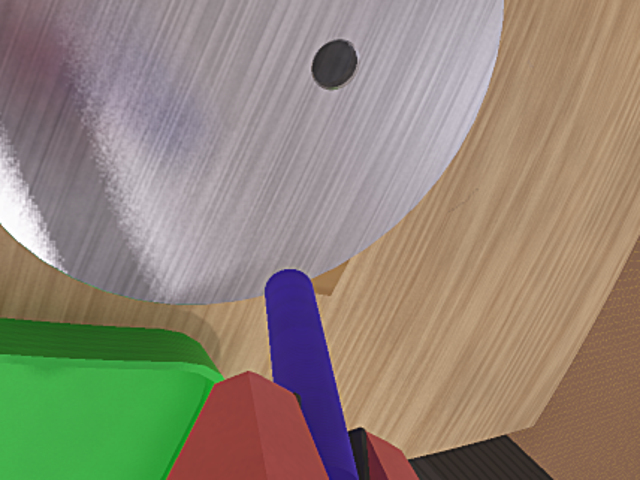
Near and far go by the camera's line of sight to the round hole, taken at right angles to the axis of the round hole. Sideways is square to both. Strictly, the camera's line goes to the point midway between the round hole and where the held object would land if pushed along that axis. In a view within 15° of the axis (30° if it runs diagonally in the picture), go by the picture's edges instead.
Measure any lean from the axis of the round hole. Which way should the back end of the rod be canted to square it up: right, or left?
It should be canted right.
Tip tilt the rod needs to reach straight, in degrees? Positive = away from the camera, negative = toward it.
-21°
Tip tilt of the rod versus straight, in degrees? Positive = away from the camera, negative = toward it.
+21°
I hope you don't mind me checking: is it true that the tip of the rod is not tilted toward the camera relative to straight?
Yes
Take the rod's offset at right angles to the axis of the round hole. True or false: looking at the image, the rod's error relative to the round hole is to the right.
False
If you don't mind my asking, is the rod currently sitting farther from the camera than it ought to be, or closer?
farther
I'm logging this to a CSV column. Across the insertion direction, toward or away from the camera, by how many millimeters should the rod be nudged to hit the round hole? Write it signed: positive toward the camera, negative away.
8.0
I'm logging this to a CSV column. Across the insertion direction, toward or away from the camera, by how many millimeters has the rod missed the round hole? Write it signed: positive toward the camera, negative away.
-8.0
